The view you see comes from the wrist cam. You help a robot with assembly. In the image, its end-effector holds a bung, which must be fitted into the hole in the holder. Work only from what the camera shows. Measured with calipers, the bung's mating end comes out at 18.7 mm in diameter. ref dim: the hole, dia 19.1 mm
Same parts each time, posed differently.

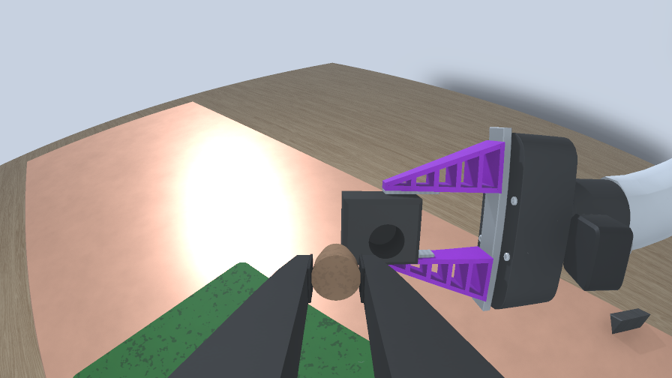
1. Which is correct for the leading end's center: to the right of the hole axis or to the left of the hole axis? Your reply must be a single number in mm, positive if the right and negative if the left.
-26.2
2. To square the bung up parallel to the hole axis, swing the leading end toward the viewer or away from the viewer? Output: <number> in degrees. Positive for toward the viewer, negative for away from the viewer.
2
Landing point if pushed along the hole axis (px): (334, 243)

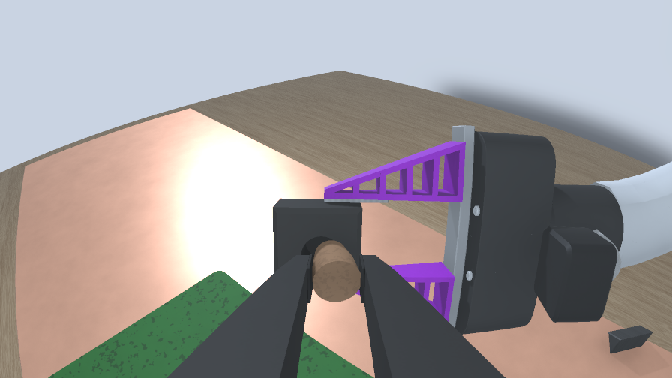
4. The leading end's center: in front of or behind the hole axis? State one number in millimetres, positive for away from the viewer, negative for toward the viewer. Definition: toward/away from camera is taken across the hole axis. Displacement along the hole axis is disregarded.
-2.1
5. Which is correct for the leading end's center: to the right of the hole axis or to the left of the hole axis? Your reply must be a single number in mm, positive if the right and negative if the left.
4.1
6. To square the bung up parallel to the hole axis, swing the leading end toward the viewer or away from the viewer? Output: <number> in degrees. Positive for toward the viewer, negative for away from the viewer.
-9
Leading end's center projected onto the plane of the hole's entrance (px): (330, 252)

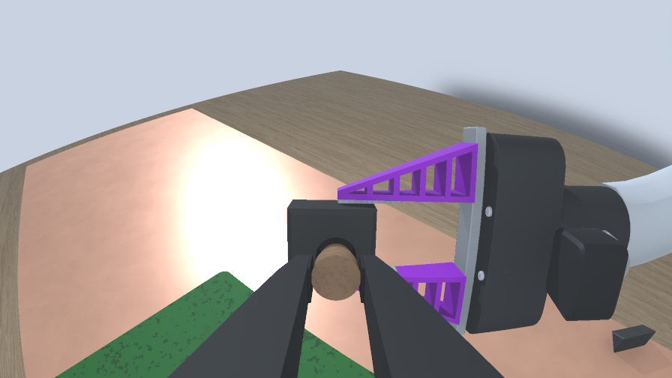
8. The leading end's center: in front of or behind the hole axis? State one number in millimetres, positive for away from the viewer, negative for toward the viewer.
0.0
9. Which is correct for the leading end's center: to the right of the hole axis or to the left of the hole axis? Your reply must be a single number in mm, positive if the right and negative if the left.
0.0
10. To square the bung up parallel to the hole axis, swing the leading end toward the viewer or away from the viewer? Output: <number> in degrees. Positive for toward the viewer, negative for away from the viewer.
0
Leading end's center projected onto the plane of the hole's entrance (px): (336, 256)

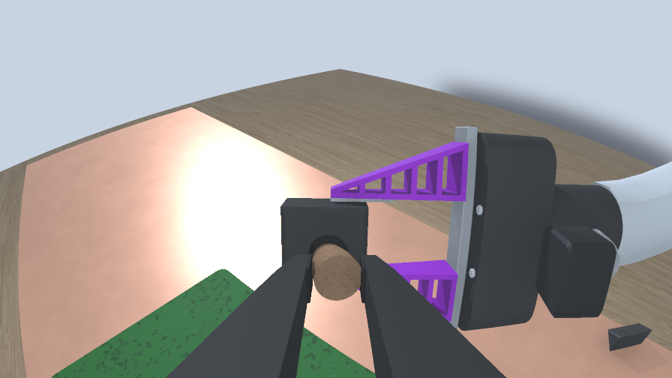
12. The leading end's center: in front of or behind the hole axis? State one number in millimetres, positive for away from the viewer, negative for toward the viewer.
-0.1
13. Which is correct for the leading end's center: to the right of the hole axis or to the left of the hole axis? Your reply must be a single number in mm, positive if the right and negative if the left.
-0.1
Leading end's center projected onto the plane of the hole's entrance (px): (328, 253)

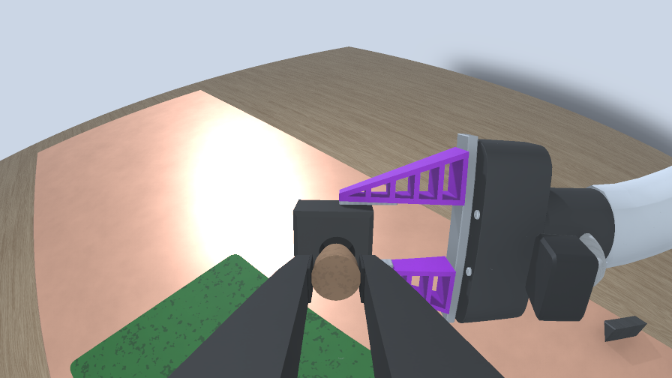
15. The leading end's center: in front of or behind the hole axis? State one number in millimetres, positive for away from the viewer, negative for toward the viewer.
-6.7
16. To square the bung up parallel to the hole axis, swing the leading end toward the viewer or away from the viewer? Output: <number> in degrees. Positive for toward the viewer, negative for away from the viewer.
4
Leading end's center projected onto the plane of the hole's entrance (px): (337, 242)

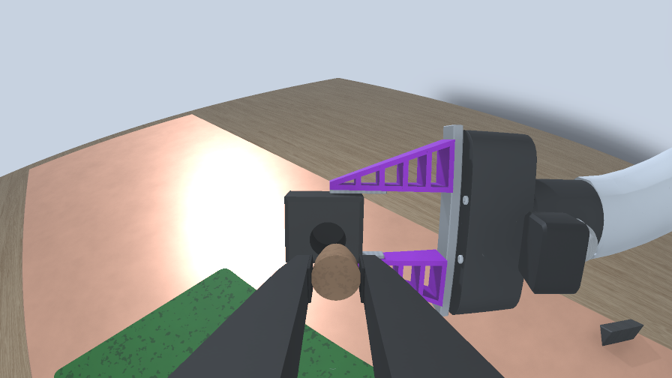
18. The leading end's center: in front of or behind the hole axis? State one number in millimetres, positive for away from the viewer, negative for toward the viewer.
2.2
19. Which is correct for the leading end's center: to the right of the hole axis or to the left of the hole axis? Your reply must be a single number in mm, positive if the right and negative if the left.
4.2
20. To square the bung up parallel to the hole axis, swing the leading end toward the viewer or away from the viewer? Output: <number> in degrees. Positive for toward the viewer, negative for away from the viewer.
-1
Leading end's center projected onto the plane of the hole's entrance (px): (335, 244)

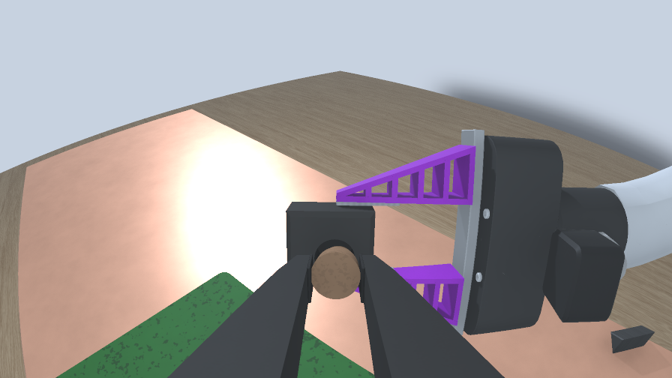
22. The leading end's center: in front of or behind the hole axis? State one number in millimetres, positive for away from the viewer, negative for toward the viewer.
0.0
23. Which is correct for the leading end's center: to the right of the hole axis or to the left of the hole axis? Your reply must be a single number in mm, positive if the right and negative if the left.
1.7
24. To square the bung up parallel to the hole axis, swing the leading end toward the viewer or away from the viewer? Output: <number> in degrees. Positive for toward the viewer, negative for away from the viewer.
6
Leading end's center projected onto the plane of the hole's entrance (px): (338, 258)

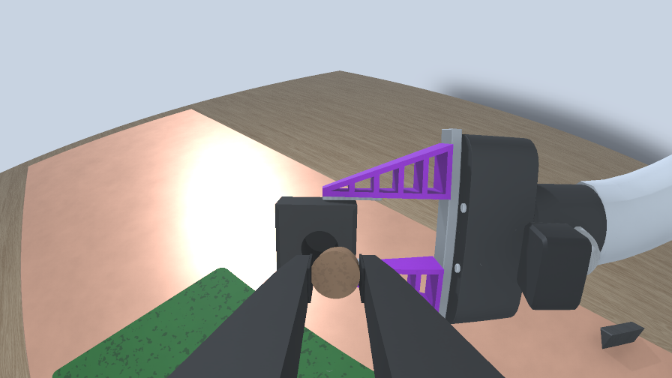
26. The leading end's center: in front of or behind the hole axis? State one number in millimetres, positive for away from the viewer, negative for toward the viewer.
0.2
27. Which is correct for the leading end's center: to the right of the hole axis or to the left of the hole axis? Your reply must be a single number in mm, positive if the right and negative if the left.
10.0
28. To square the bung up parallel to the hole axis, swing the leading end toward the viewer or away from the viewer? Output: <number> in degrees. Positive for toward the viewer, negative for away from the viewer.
7
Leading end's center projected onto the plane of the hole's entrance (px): (339, 250)
